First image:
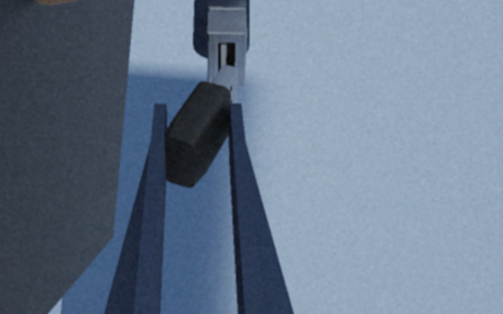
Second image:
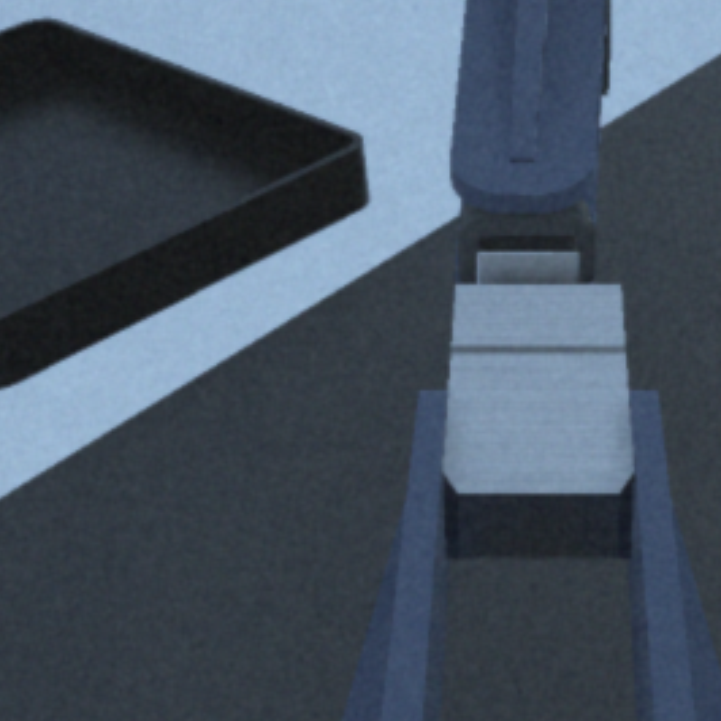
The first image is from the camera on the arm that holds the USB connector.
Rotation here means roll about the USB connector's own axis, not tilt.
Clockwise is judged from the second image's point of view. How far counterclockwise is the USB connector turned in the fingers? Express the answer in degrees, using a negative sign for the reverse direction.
0
